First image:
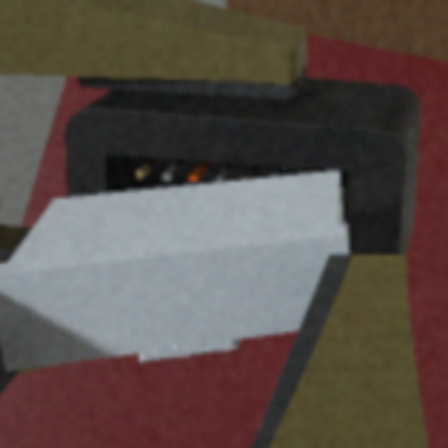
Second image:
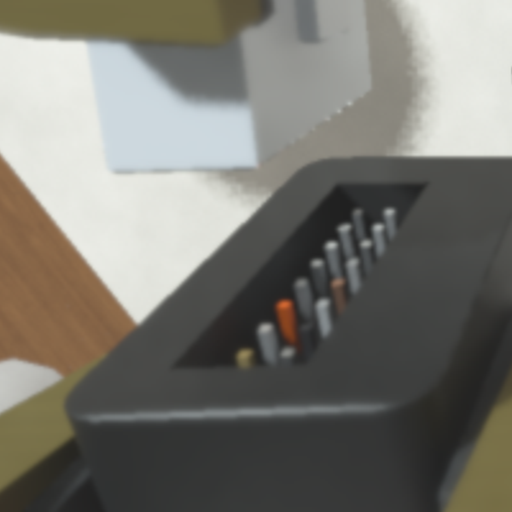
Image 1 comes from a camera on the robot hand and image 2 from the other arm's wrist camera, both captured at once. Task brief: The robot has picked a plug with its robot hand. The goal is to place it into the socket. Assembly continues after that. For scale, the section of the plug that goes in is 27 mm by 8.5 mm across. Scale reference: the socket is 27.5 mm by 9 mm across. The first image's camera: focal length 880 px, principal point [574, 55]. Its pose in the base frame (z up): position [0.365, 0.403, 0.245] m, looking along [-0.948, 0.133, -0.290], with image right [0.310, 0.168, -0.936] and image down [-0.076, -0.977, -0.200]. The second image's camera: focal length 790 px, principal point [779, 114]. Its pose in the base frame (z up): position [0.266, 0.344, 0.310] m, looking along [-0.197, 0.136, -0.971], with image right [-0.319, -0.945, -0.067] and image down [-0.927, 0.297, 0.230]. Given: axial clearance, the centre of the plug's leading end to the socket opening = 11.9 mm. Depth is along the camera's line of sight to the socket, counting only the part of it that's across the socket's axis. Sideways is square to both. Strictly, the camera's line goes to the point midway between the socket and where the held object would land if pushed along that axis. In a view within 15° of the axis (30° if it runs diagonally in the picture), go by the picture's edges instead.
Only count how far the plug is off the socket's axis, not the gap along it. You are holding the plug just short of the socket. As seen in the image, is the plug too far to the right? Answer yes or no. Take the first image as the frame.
Yes

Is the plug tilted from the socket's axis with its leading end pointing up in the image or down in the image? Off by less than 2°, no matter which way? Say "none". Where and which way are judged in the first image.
none

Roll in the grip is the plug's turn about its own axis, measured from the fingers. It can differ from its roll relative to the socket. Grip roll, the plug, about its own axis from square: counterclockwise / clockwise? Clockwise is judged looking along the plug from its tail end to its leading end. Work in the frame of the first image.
Counterclockwise

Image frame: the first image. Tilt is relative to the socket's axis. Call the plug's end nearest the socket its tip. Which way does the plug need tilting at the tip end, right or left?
Right

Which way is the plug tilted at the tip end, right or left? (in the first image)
Left

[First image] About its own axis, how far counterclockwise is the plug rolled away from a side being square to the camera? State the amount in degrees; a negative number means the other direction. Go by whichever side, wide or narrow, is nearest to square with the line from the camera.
+22

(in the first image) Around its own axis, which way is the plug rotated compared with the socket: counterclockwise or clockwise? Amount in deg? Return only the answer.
7° counterclockwise

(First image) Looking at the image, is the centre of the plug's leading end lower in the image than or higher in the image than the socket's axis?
Higher

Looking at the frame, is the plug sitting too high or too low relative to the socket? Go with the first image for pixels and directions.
Too high

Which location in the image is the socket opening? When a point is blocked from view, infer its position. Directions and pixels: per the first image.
[228, 198]

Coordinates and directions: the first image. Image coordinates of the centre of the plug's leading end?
[207, 221]

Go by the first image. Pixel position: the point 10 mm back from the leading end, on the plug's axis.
[191, 268]

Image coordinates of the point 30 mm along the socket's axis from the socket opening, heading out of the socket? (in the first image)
[119, 342]

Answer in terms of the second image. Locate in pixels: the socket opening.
[324, 257]

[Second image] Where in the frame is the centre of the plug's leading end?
[268, 124]

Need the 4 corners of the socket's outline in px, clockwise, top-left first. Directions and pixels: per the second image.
[336, 183], [429, 182], [306, 365], [168, 369]

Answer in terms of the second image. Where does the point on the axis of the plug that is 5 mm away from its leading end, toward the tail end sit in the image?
[261, 63]

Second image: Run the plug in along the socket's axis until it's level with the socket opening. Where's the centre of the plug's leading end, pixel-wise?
[297, 250]

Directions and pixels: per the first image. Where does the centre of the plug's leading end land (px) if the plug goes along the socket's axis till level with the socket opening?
[240, 177]

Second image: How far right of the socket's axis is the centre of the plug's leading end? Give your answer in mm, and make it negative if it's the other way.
-2
